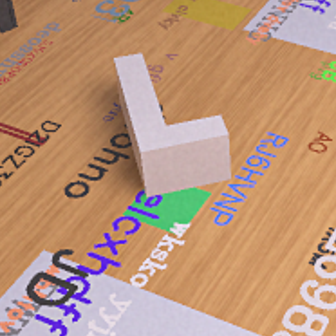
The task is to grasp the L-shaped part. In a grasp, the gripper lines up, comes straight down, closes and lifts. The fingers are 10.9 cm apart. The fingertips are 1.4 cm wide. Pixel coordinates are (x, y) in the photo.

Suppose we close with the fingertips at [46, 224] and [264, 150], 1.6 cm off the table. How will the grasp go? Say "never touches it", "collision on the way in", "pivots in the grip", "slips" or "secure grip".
slips
